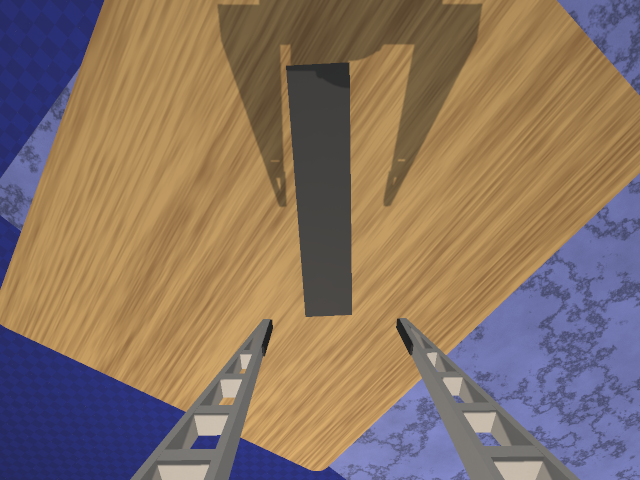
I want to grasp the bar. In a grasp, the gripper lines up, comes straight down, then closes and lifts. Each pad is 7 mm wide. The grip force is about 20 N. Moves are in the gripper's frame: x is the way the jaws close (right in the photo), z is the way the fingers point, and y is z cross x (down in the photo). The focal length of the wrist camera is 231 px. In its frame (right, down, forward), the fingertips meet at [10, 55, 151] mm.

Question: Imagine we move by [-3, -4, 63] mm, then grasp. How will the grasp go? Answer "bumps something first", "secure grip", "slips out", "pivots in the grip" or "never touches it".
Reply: secure grip

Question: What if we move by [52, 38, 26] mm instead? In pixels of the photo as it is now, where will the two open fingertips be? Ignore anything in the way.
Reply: [345, 343] and [445, 342]

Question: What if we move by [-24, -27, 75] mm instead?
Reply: [260, 248] and [347, 247]

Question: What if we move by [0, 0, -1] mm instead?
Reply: [272, 324] and [397, 323]

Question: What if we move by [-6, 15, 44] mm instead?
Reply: [276, 305] and [371, 304]
